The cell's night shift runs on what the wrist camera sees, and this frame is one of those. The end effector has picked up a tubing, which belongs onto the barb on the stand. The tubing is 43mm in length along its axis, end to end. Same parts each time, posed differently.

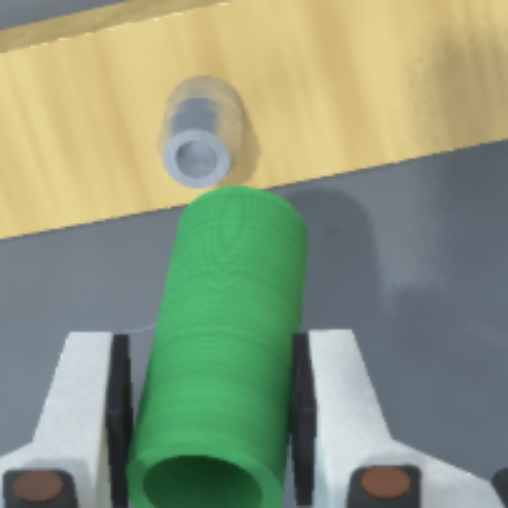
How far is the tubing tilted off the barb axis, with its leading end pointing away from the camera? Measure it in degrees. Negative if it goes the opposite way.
-12
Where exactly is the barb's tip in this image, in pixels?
(196, 159)
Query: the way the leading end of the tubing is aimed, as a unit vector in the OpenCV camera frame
[0.12, -0.56, 0.82]

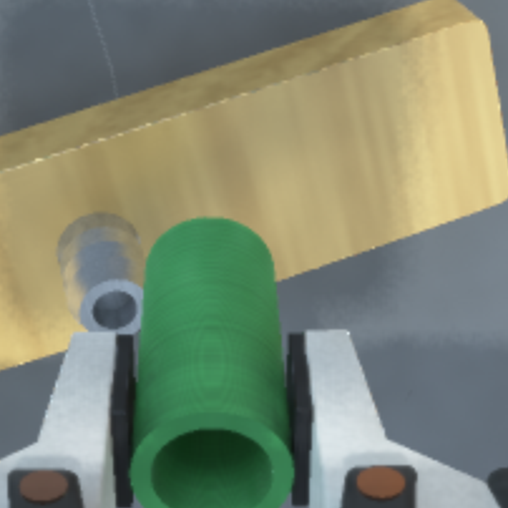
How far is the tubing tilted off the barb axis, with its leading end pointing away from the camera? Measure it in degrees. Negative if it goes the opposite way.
3
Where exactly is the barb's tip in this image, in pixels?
(114, 310)
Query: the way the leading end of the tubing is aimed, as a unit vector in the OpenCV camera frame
[-0.01, -0.37, 0.93]

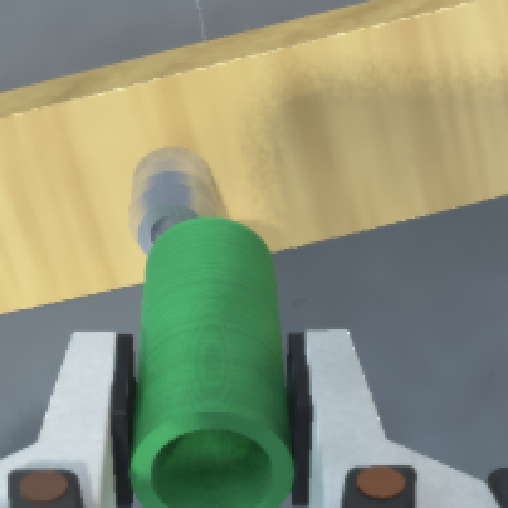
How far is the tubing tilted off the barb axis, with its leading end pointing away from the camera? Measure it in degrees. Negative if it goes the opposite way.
-2
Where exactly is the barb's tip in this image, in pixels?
(172, 235)
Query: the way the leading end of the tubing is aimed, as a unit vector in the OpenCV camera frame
[-0.01, -0.37, 0.93]

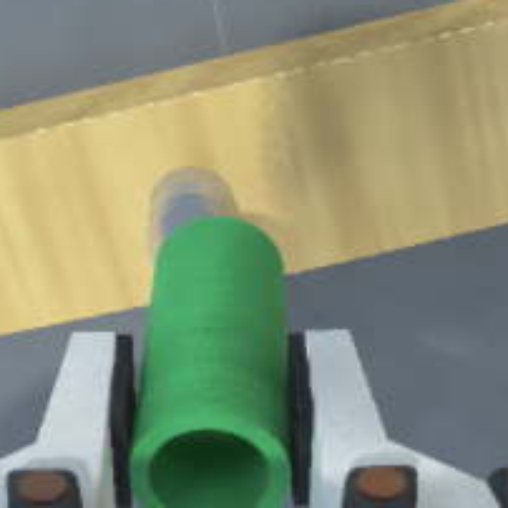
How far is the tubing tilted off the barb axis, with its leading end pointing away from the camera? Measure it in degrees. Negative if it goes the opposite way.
0
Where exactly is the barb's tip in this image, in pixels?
(191, 262)
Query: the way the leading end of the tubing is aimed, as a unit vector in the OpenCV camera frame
[0.03, -0.38, 0.93]

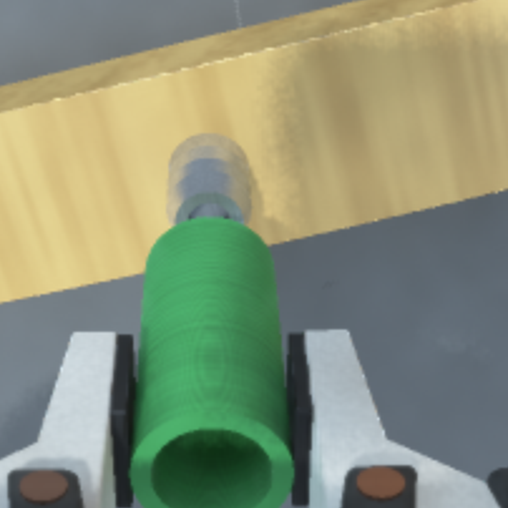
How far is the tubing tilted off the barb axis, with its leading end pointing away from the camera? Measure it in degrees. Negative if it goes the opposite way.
0
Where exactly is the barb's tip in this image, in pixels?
(209, 222)
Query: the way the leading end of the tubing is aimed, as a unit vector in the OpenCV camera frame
[-0.01, -0.37, 0.93]
